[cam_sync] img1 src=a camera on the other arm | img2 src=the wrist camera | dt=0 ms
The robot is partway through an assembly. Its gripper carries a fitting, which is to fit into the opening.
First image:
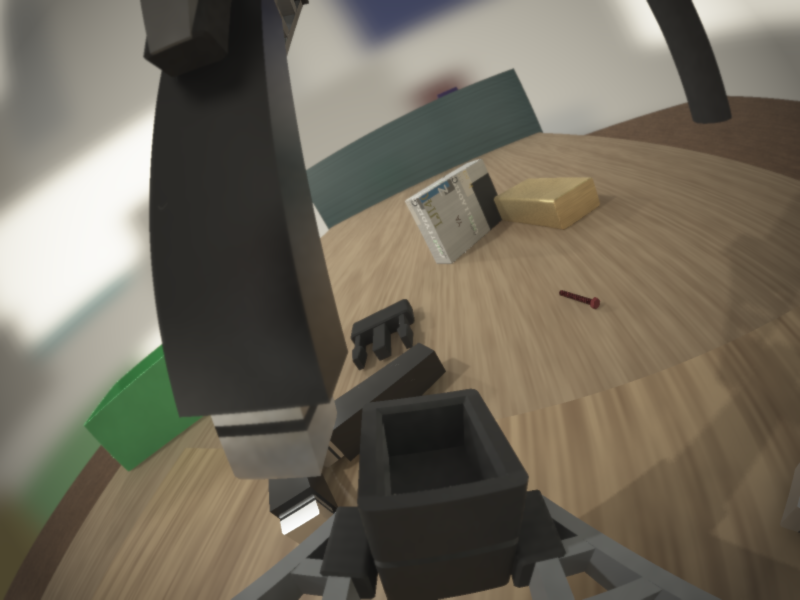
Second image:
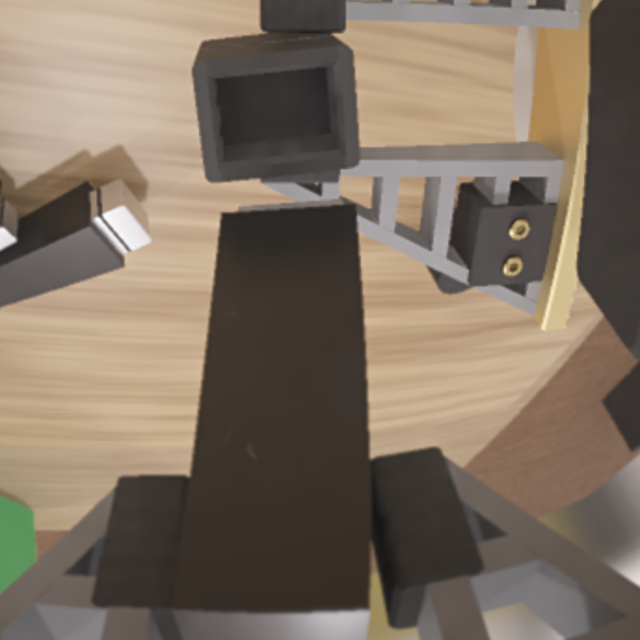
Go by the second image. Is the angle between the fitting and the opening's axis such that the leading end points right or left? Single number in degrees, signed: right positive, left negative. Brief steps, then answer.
Leading end at [292, 232]
50 mm back along its center line: [284, 490]
If it were straight, that would be at [340, 467]
The difference has a component of 60.3 px left
At about 11.36 px/mm, that's 60.3 / 11.36 = 5.3 mm
Its rear end leans asin(5.3 / 50) = 6° that way, so its leading end points right
Final answer: 6

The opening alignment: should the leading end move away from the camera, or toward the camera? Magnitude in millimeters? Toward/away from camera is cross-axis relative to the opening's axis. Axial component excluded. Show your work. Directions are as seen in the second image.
The second image: leading end at [292, 232], opening at [278, 116]
The first image: leading end at [292, 446], opening at [430, 437]
Let g be the gap along the axis, d the offset away from the second image's camera, and s the offset to the right in the second image
s ≈ -2.2 mm
In the second image it looks 18.1 mm out along the axis: 0.26 g + 0.96 d + 0.04 s = 18.1
In the first image it looks -0.5 mm out along the axis: 0.8 g - 0.15 d - 0.58 s = -0.5
Solving: g = 1.3 mm, d = 18.6 mm
Final answer: 18.6 mm toward

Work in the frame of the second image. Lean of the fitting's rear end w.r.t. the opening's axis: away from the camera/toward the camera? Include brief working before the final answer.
If it were straight, the fitting would be seen about 26° from end-on
It's seen about 29° from end-on
Its rear end leans 29 - 26 = 3° away from the camera, so its leading end points toward the camera
Final answer: away

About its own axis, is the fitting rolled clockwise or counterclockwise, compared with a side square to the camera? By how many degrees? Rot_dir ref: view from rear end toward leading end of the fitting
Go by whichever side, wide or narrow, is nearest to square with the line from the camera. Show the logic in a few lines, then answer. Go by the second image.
Across its leading end, its midline runs from [245, 234] to [340, 228]
Square to the camera, that would run from [244, 231] to [340, 231]
So it's rolled about 4° counterclockwise
Final answer: 4° counterclockwise
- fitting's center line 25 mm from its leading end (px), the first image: [246, 261]
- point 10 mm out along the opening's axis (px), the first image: [425, 372]
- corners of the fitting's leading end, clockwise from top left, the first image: [274, 425], [336, 418], [320, 475], [240, 479]
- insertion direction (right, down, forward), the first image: [0.11, 0.97, 0.22]
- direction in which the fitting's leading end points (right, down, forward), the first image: [0.17, 0.98, 0.12]
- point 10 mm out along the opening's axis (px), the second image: [284, 134]
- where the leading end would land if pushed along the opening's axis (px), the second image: [292, 228]
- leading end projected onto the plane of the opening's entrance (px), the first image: [295, 453]

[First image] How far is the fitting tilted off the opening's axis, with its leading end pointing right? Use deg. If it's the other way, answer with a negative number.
2

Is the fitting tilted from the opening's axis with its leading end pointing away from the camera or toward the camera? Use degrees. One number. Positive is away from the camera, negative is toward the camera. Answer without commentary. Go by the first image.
-6
